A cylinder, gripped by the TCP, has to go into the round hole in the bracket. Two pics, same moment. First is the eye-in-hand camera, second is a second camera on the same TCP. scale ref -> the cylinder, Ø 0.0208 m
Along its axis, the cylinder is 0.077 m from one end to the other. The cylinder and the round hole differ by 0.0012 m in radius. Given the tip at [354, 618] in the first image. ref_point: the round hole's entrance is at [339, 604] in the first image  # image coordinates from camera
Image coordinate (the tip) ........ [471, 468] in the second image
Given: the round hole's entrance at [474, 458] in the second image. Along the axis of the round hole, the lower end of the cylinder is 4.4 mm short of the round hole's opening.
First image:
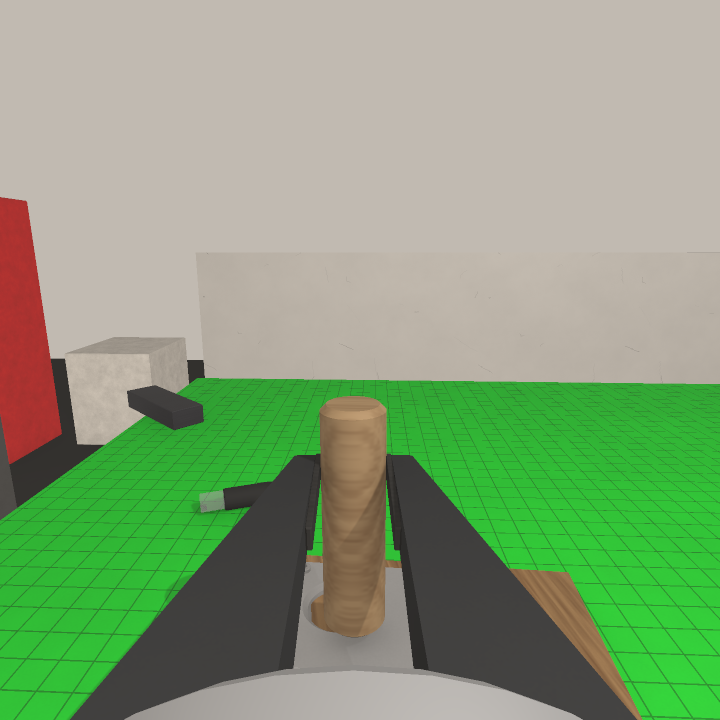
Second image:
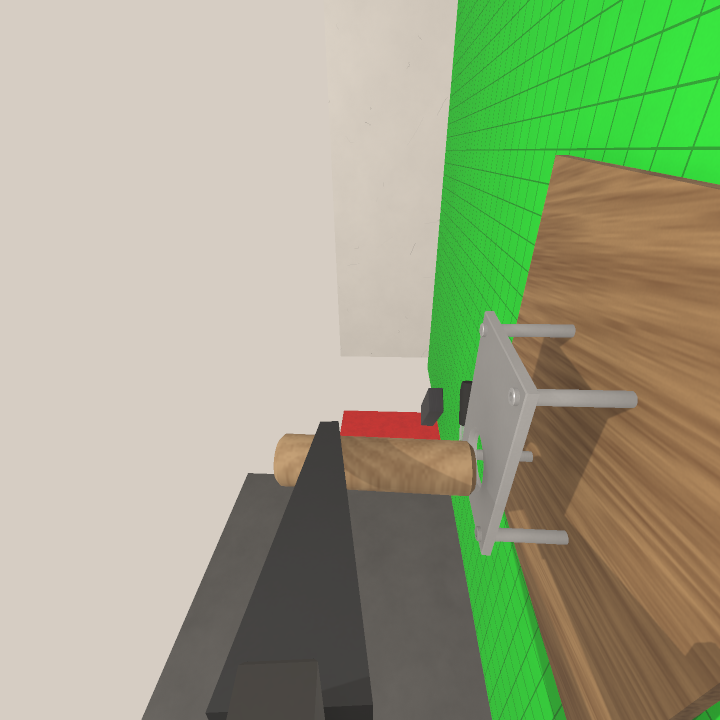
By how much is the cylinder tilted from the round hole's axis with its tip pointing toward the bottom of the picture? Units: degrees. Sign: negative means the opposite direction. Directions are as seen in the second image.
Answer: +0.7

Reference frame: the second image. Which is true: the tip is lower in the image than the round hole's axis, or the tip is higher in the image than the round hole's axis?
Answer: Lower

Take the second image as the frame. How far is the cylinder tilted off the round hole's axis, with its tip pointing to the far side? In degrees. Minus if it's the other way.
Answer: -1.4

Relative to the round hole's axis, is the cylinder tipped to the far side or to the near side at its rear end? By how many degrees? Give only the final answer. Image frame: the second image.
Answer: Far side, 1.4°

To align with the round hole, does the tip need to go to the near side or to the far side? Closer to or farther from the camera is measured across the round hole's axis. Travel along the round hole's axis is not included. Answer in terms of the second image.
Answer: Far side
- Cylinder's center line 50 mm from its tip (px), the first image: [353, 483]
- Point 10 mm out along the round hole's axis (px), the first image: [338, 580]
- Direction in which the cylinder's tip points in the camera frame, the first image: [0.01, 0.98, 0.21]
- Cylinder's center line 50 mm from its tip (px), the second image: [344, 462]
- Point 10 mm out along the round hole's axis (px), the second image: [451, 457]
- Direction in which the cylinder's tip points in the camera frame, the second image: [1.00, 0.02, -0.09]
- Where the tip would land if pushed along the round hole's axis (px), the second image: [483, 468]
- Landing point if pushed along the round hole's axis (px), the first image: [354, 629]
